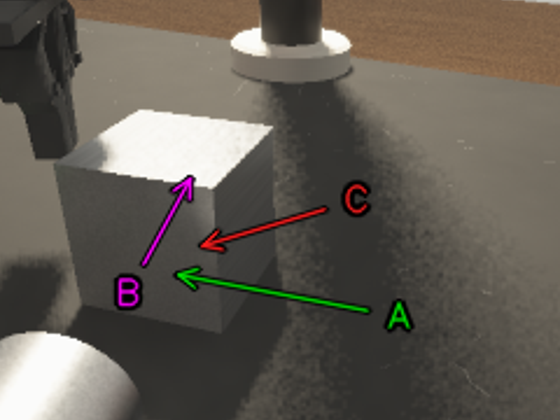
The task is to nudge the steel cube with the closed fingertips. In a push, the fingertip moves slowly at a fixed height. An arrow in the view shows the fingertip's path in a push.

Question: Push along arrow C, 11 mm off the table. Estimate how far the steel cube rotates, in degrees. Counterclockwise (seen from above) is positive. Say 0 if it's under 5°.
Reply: -9
